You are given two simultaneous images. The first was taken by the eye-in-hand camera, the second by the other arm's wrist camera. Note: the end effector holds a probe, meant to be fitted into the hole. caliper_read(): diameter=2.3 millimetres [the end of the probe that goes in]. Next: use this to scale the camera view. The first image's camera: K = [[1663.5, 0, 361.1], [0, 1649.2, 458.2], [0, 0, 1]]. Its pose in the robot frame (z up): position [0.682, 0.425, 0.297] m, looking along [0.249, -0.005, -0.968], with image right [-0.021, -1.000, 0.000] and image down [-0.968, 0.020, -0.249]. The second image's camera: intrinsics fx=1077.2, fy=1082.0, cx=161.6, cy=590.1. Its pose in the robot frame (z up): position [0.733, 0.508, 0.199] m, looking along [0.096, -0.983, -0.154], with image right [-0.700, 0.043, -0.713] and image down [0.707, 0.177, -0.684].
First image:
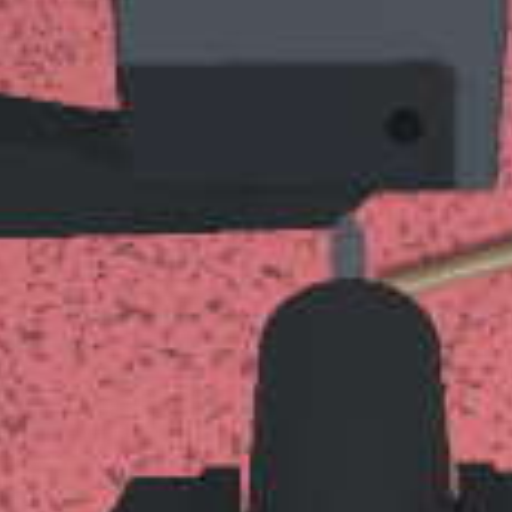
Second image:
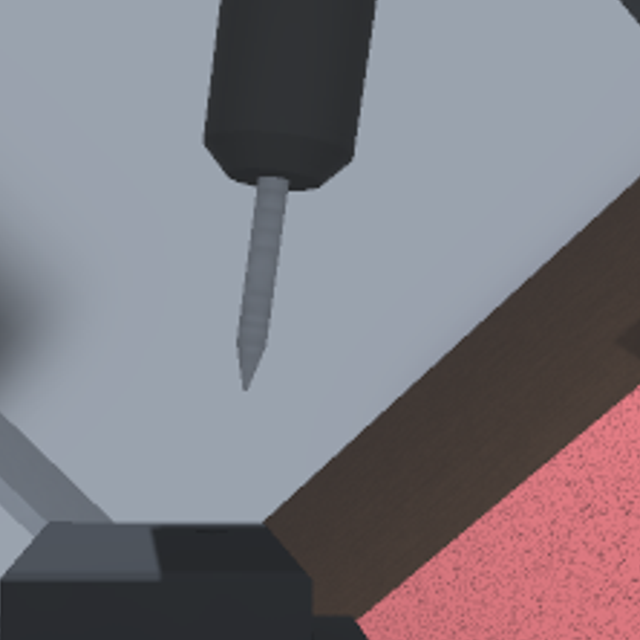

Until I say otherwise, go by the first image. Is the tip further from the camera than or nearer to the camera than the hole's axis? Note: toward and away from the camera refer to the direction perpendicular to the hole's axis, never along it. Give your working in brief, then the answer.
The first image: tip at (348, 212), hole at (404, 126)
The second image: tip at (245, 390), hole at (211, 531)
Let g be the gap along the axis, d the offset away from the first image's camera, and s the offset to the right in the first image
s ≈ -4.3 mm
In the first image it looks 5.3 mm out along the axis: 0.34 g + 0.94 d + 0.05 s = 5.3
In the second image it looks 10.6 mm out along the axis: 0.99 g + 0.02 d + 0.12 s = 10.6
Solving: g = 11.2 mm, d = 1.8 mm
So: further
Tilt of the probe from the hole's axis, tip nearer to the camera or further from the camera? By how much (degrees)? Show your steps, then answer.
If it were straight, the probe would be seen about 23° from end-on
It's seen about 30° from end-on
Its tail end leans 30 - 23 = 7° further from the camera, so its tip points nearer to the camera
So: 7 degrees nearer
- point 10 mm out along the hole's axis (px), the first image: (409, 176)
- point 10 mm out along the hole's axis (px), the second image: (212, 405)
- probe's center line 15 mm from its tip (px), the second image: (273, 182)
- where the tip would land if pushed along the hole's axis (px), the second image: (242, 538)
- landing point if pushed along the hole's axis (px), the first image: (347, 154)
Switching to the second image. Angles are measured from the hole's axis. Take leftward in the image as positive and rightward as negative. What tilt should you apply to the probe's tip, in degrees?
-7°
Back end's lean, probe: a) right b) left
a
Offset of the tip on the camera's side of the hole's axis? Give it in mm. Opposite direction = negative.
3.9
